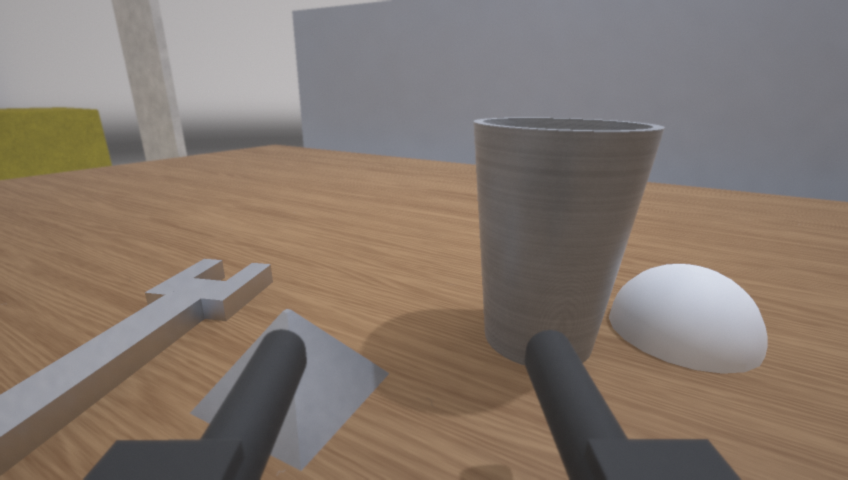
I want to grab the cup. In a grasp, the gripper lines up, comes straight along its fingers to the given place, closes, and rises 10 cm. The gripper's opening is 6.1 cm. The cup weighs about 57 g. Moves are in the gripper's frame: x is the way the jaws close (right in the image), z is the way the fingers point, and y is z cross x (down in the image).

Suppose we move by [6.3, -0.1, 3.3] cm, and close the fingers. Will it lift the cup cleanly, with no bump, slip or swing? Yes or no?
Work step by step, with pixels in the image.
Open fingertips: [508, 295] and [677, 295]
Their height above the table: 3.7 cm
Way in: clear.
Between the pads: nothing. They close 0.2 cm short of it.
Answer: No

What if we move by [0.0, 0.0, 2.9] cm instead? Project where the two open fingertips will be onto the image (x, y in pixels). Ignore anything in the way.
[328, 301] and [503, 302]

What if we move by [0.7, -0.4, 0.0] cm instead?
[330, 338] and [549, 339]

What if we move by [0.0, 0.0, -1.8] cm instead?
[288, 396] and [542, 396]

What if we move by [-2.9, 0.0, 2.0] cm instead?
[233, 314] and [421, 315]

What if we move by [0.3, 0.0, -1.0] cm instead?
[307, 375] and [543, 375]

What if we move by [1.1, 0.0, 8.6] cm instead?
[376, 244] and [504, 244]

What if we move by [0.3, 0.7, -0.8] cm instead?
[312, 392] and [539, 392]

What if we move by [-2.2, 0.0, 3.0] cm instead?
[265, 300] and [440, 301]
